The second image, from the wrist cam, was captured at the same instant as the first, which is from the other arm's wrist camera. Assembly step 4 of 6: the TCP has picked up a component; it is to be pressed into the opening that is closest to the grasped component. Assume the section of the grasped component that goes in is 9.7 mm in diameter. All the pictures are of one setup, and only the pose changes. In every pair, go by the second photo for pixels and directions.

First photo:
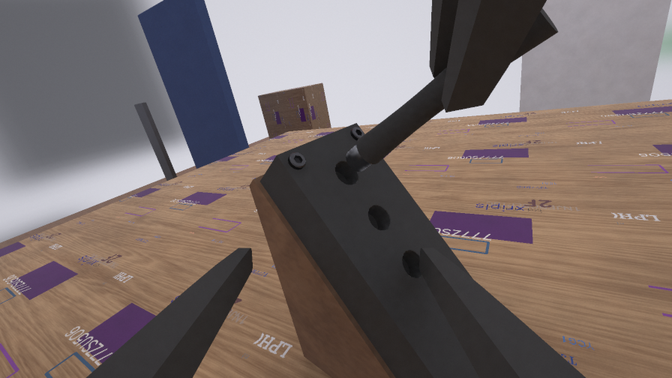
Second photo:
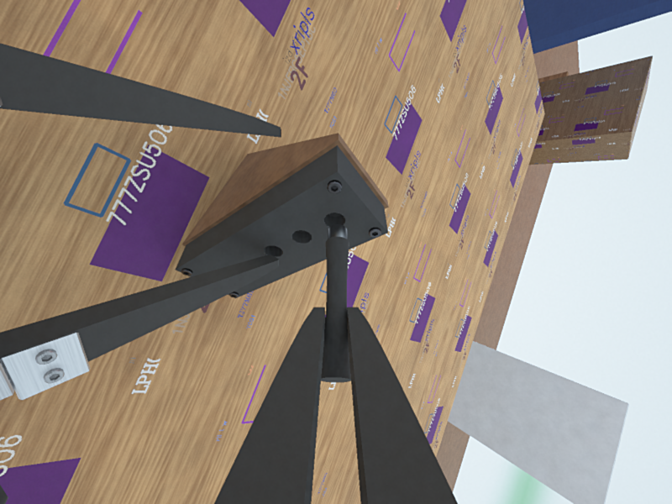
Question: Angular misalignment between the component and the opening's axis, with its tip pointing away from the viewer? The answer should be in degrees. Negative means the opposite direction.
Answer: -4

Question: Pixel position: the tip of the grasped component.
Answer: [337, 230]

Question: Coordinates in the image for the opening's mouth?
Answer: [334, 220]

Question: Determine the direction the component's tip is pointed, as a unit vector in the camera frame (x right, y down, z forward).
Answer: [0.02, -0.83, 0.56]

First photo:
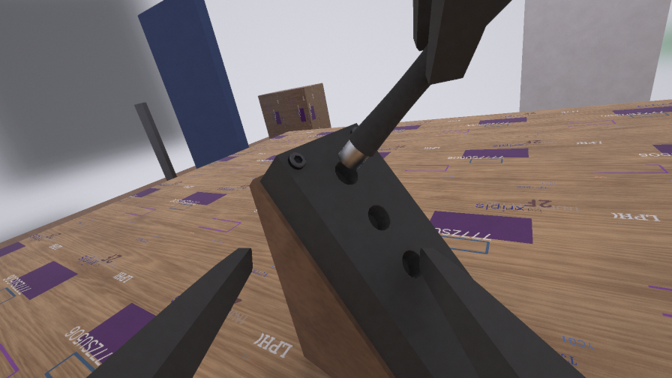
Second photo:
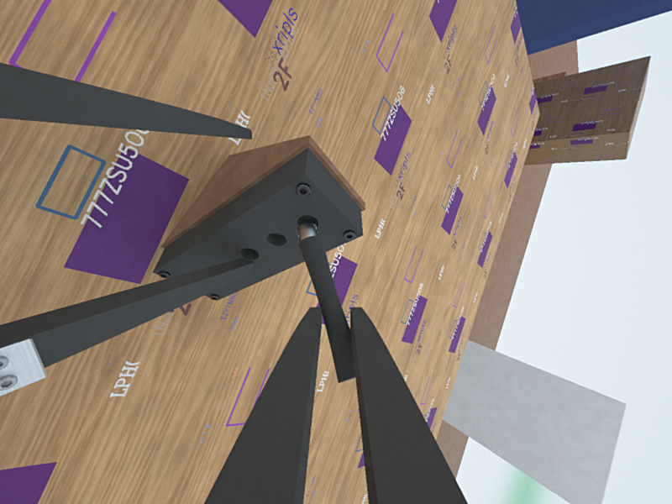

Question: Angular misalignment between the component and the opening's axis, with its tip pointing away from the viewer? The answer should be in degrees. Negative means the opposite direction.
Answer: -7

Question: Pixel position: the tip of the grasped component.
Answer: [306, 228]

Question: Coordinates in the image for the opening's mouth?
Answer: [307, 223]

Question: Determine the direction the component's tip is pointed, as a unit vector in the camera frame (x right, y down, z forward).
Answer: [-0.30, -0.84, 0.45]
